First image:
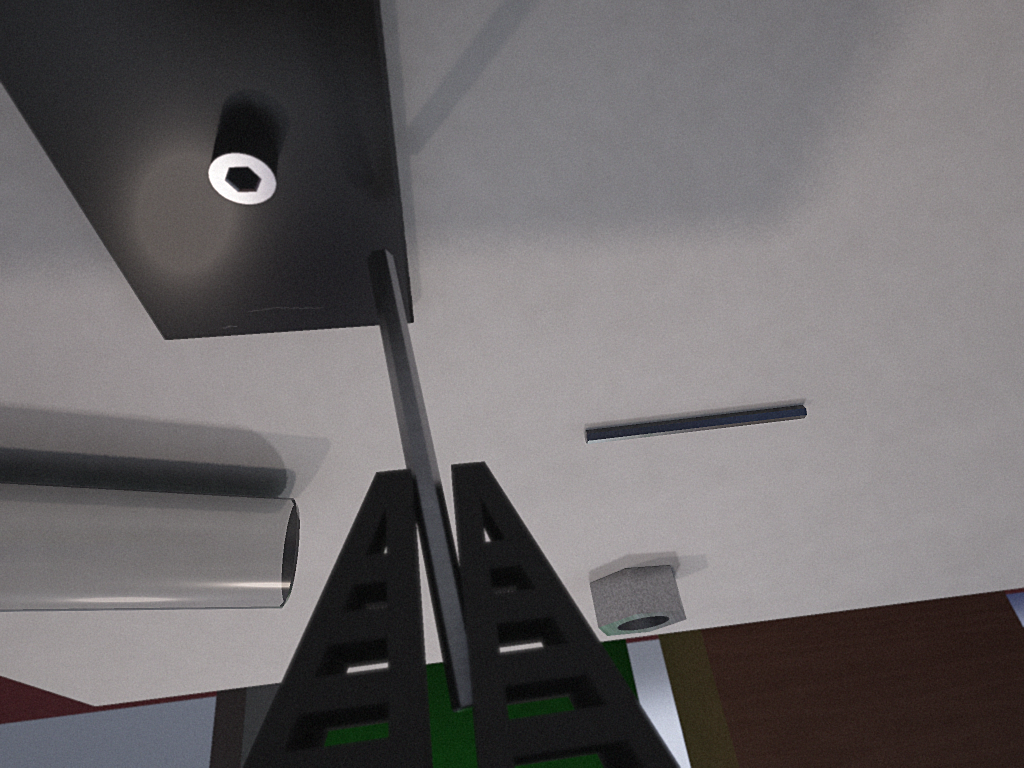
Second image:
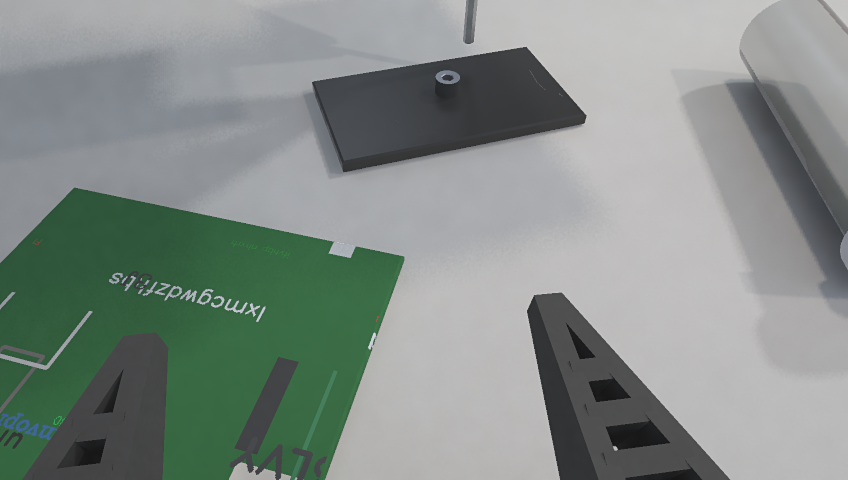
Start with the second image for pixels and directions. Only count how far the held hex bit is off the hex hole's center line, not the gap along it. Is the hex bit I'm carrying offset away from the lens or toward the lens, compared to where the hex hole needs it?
It's offset away from the lens.
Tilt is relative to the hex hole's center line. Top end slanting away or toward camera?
away
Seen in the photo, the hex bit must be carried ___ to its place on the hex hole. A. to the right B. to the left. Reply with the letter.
B
